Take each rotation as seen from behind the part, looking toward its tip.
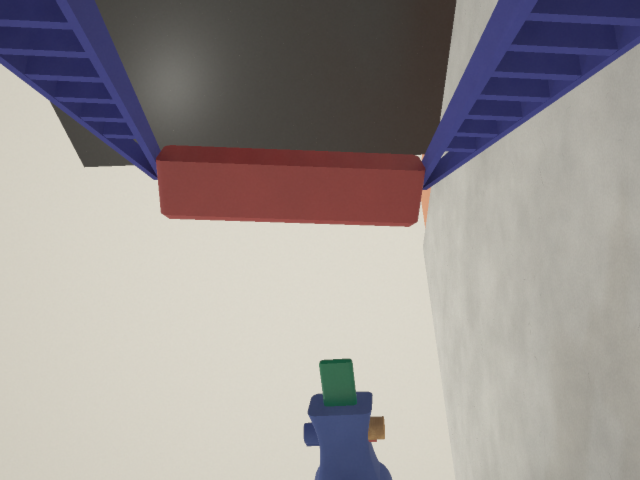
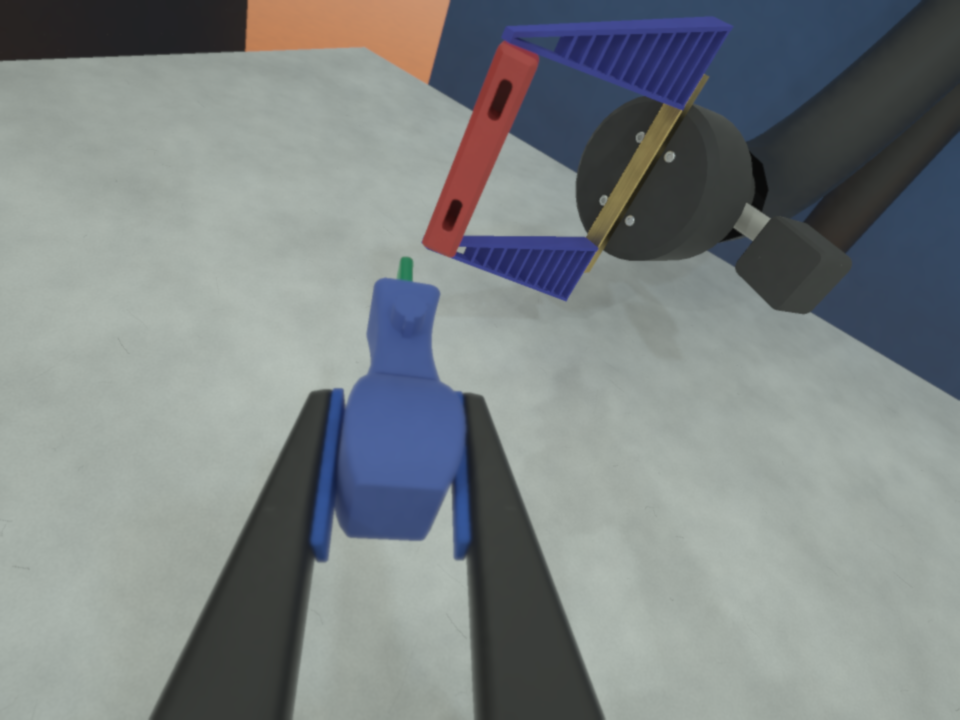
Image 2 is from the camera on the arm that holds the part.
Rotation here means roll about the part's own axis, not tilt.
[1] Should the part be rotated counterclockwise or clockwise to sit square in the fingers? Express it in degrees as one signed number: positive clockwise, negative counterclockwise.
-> -8
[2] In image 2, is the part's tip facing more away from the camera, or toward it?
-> away
